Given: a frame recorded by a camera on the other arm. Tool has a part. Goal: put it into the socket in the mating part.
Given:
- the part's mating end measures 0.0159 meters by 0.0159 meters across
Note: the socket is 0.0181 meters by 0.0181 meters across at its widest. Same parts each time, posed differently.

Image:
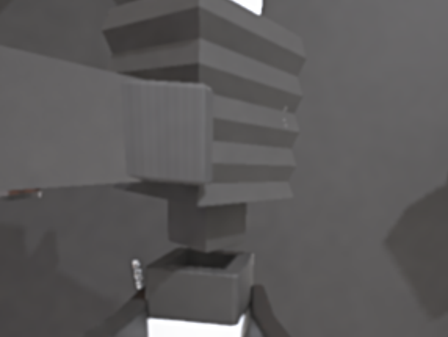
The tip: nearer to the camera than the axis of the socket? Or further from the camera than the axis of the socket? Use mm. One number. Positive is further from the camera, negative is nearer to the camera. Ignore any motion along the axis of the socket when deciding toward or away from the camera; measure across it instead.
-4.1

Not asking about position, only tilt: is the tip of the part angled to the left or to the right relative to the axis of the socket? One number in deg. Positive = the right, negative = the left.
-1

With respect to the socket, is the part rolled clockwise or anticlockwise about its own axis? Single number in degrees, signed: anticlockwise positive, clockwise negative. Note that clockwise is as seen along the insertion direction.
-31
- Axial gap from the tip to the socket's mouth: 6.2 mm

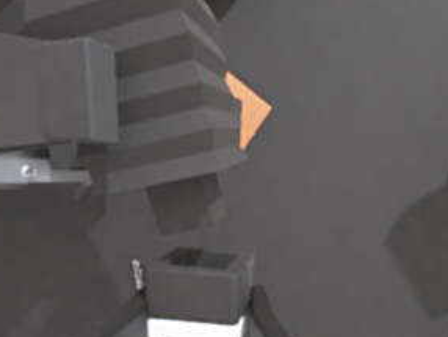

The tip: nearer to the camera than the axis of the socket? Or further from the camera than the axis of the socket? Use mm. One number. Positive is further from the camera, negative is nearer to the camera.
-1.1

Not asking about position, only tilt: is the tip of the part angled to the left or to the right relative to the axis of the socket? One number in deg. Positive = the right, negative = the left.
15

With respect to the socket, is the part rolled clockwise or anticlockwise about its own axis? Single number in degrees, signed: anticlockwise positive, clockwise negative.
1
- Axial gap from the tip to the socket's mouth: 11.2 mm

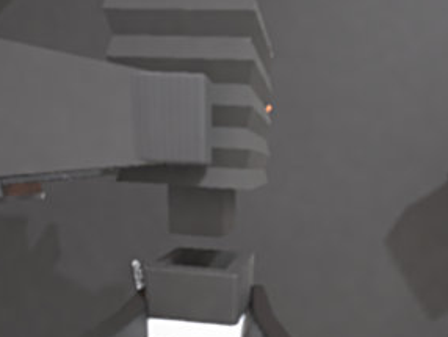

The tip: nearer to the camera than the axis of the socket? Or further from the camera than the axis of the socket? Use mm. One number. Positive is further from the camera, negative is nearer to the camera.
0.0

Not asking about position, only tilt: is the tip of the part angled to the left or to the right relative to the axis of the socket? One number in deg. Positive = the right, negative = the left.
0

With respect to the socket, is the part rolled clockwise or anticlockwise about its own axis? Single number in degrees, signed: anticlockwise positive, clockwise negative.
0
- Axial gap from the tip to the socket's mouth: 8.9 mm
